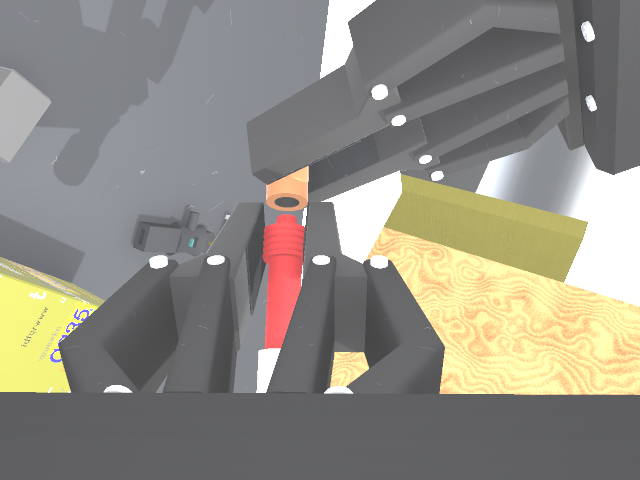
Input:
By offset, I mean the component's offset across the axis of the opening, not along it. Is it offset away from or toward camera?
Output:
Away
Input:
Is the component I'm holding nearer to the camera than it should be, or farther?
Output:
It's farther than it should be.
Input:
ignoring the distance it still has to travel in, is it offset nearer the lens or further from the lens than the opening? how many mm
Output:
further from the lens, 2 mm
